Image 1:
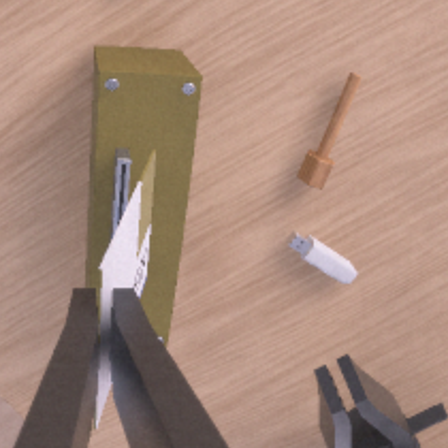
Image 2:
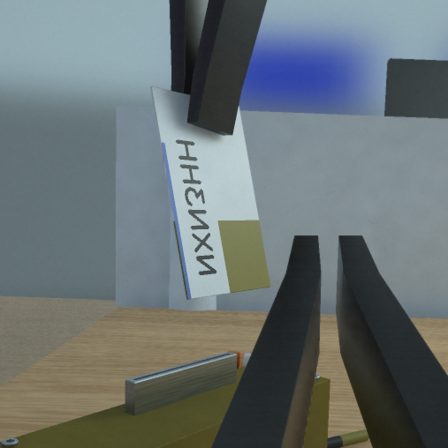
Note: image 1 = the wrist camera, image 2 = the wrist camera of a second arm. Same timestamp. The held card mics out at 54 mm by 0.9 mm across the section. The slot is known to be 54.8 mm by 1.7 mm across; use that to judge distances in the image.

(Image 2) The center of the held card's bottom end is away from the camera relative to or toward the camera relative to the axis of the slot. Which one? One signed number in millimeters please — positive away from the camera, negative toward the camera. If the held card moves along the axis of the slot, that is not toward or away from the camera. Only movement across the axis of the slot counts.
+7.9
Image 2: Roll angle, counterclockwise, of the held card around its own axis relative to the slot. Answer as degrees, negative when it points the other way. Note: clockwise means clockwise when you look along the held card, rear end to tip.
+1
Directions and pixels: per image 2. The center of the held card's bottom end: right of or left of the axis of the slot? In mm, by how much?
right, 18.8 mm
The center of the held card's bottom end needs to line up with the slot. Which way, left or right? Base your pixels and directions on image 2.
left
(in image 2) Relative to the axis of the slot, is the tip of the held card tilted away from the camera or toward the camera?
toward
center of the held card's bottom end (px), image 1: (150, 216)
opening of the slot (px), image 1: (119, 222)
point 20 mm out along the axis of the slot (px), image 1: (123, 245)
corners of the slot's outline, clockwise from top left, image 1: (121, 165), (125, 165), (117, 274), (114, 274)
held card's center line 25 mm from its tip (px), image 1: (138, 247)
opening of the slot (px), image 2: (185, 365)
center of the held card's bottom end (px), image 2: (232, 292)
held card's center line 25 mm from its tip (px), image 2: (222, 235)
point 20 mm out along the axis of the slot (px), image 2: (186, 318)
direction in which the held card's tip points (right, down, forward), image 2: [0.17, 0.98, -0.03]
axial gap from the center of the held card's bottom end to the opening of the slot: 29.9 mm
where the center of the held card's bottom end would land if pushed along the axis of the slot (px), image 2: (230, 360)
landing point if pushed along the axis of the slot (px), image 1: (142, 184)
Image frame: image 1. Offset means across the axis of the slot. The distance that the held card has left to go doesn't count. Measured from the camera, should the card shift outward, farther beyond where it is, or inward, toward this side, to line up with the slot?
Outward
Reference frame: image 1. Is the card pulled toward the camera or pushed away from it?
pulled
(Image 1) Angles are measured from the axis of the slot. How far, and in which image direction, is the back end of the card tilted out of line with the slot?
15° to the left
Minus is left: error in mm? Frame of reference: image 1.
12.5 mm
